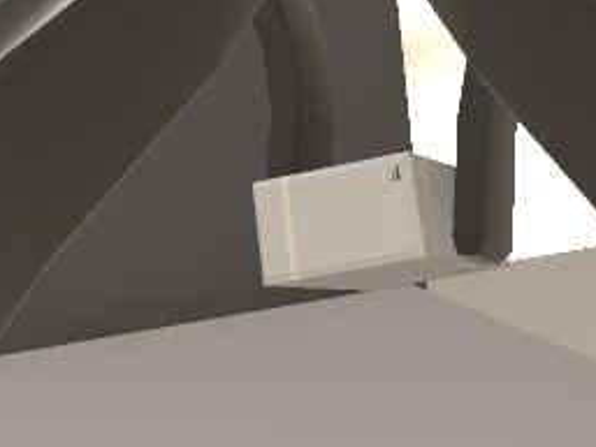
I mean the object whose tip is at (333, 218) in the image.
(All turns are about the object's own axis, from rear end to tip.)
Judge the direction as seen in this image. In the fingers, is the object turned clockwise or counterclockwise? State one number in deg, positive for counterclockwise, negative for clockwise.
11

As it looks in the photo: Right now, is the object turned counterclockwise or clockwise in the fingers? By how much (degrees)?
counterclockwise, 11°

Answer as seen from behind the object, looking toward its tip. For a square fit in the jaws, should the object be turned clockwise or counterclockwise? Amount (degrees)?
counterclockwise, 11°

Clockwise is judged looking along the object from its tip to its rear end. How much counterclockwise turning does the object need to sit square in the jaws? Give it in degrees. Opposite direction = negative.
-11
